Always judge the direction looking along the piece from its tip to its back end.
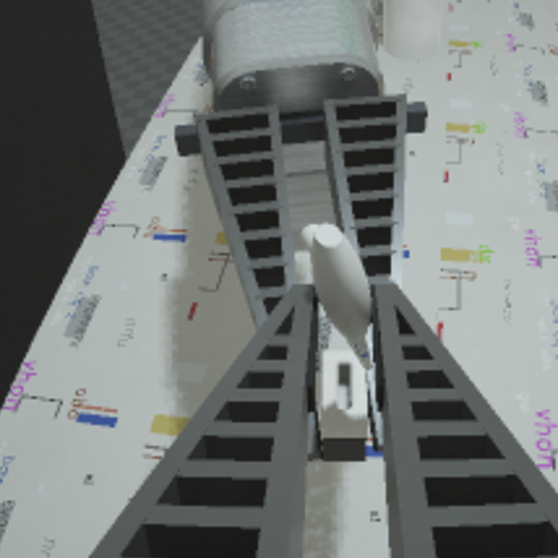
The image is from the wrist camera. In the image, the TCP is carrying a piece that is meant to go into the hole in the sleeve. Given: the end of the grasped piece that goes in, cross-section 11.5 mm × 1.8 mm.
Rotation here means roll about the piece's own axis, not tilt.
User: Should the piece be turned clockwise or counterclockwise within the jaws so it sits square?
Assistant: counterclockwise
